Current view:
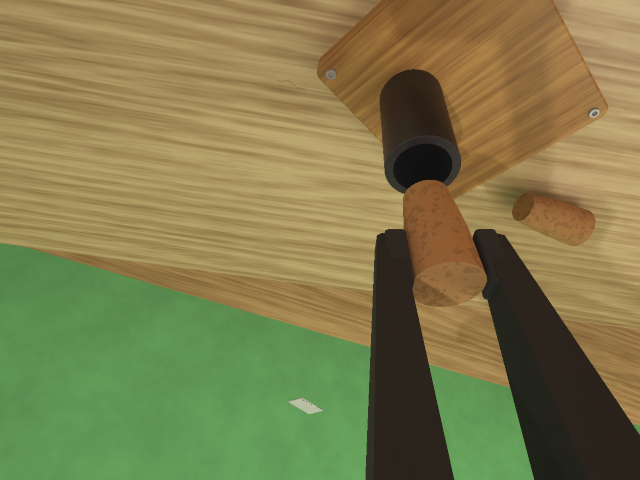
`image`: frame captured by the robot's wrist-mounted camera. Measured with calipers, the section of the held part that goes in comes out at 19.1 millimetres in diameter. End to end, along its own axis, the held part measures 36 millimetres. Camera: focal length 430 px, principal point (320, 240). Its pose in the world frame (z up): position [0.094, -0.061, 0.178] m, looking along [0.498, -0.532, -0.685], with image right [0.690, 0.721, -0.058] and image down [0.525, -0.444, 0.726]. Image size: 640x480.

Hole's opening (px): (422, 168)
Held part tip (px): (425, 197)
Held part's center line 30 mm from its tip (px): (443, 269)
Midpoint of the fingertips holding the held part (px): (437, 239)
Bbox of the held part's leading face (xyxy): [402, 179, 449, 214]
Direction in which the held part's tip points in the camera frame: [0.00, -0.73, 0.68]
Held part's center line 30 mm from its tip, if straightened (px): (437, 268)
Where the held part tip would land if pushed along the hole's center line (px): (421, 172)

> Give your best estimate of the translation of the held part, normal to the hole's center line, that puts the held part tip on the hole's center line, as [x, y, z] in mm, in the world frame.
[-1.4, 1.2, 0.0]

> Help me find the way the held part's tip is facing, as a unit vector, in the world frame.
[-0.05, -0.04, -1.00]

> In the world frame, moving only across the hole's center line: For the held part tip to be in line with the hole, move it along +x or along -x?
-x

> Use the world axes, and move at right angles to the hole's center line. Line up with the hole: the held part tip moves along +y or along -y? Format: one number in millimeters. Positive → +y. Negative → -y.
+1.2

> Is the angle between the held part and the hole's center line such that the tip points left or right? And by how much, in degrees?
Left, 3°

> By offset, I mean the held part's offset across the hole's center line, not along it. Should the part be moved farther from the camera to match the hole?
No

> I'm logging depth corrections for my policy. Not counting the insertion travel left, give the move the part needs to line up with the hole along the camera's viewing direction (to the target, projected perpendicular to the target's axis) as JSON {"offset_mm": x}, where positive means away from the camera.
{"offset_mm": -1.8}

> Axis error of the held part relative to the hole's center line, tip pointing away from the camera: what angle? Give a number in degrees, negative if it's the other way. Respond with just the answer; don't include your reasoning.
-1

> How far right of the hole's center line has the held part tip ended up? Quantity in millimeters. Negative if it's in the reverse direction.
-0.5
